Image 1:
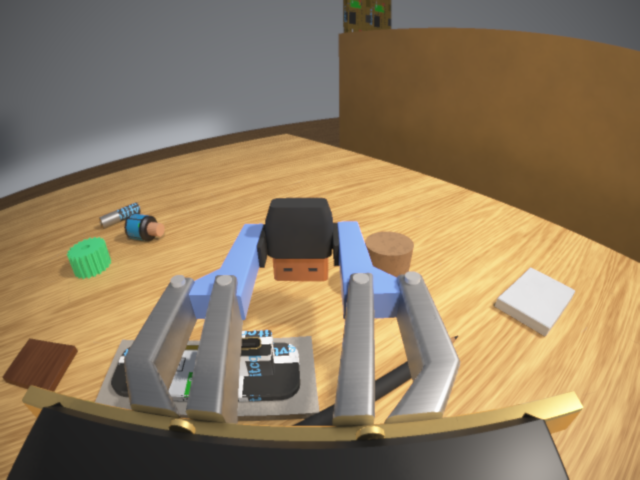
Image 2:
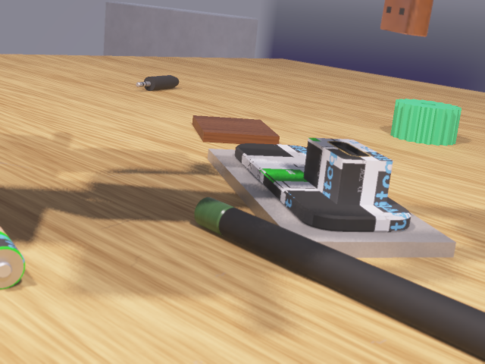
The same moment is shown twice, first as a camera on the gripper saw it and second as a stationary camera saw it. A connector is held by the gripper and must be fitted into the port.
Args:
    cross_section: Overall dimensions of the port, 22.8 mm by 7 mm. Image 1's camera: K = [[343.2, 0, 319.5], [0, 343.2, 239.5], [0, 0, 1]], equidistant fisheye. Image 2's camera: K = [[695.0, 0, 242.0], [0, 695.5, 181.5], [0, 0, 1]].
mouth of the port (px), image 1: (237, 343)
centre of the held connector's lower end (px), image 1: (301, 277)
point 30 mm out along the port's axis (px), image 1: (226, 296)
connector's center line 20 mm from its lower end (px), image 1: (299, 233)
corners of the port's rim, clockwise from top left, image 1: (216, 339), (260, 337), (260, 347), (214, 349)
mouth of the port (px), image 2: (348, 148)
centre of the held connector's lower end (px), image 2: (402, 32)
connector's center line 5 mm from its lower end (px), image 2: (405, 14)
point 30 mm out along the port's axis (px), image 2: (360, 59)
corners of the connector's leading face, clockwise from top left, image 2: (378, 28), (398, 31), (429, 37), (406, 34)
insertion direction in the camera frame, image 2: [-0.10, 0.96, 0.25]
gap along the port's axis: 40.6 mm
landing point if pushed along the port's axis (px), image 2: (381, 173)
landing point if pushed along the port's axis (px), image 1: (305, 345)
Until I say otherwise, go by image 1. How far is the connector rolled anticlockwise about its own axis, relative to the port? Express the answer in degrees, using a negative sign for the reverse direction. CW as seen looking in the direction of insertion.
-5
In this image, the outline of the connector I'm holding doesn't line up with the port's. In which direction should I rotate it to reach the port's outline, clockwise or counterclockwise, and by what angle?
Counterclockwise, 5°.
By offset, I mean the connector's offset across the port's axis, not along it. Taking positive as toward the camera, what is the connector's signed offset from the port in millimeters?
+8.1 mm
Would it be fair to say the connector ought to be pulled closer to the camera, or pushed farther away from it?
pushed
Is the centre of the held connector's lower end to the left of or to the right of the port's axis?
right
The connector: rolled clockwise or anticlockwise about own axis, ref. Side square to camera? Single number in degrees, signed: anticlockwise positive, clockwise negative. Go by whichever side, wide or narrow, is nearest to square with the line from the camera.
-4
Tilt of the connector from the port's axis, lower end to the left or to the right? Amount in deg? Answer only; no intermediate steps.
1° left
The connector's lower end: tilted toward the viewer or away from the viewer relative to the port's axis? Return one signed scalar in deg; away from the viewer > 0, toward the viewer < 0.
-1
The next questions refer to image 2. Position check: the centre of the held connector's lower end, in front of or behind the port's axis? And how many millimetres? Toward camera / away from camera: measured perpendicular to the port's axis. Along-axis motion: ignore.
31.6 mm in front
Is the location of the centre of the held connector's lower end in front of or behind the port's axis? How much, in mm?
31.6 mm in front
